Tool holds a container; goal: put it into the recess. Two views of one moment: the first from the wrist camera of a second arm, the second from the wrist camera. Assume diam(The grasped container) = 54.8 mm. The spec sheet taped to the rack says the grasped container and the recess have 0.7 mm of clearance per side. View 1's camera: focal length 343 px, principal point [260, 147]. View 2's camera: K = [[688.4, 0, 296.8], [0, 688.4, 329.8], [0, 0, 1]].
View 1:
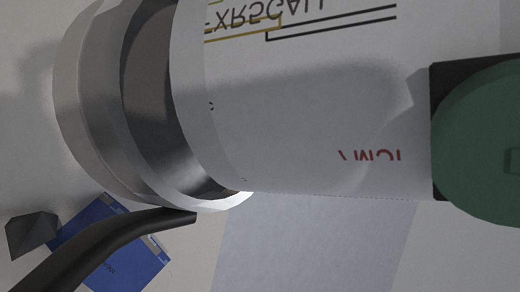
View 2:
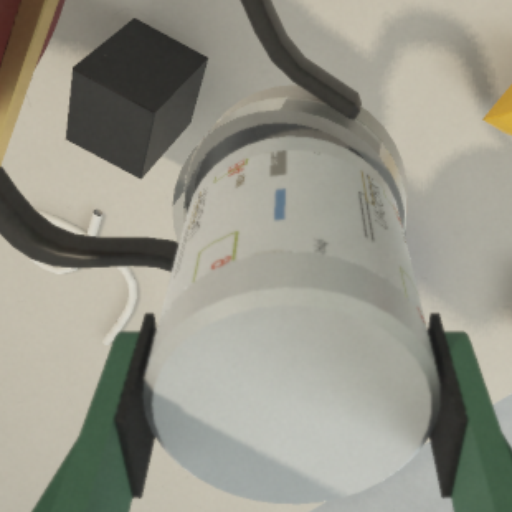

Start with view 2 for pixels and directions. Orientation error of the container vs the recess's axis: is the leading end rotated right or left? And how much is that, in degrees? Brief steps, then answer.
Leading end at [293, 235]
50 mm back along its center line: [292, 362]
If it were straight, that would be at [253, 345]
The difference has a component of 42.2 px right
At about 5.02 px/mm, that's 42.2 / 5.02 = 8.4 mm
Its rear end leans asin(8.4 / 50) = 10° that way, so its leading end points left
=> 10 degrees left
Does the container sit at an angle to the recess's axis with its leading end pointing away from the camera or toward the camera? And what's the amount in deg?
1 degree toward
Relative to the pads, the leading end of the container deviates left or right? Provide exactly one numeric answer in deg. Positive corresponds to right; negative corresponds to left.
0
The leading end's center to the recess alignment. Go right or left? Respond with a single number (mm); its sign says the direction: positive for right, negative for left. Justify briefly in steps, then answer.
Leading end at [293, 235], recess at [286, 228]
Gap along the axis ≈ 4.9 mm
Pushed straight in, it lands at [296, 227]
Its miss has a component of 8.6 px right
Scale that way ≈ 3.8 px/mm
Offset = 8.6 / 3.8 = 2.3 mm
=> -2.3
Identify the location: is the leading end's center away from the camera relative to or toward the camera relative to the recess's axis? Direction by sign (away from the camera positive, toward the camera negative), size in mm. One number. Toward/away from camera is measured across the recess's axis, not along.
-1.5
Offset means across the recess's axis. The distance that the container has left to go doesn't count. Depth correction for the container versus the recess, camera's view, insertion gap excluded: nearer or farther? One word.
farther
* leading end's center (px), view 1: [238, 84]
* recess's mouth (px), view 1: [219, 92]
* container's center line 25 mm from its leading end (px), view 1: [333, 72]
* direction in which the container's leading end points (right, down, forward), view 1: [-0.88, 0.01, 0.47]
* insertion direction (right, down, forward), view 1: [-0.79, 0.00, 0.61]
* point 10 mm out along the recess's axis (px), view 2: [280, 245]
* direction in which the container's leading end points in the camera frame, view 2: [0.00, -0.62, 0.79]
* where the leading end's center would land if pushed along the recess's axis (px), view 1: [224, 86]
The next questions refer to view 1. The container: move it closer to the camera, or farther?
Closer
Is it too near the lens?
No
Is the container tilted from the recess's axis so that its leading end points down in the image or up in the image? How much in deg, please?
2 degrees up
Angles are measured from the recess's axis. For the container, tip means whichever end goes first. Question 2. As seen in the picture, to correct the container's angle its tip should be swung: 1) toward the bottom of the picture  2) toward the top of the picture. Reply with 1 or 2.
1
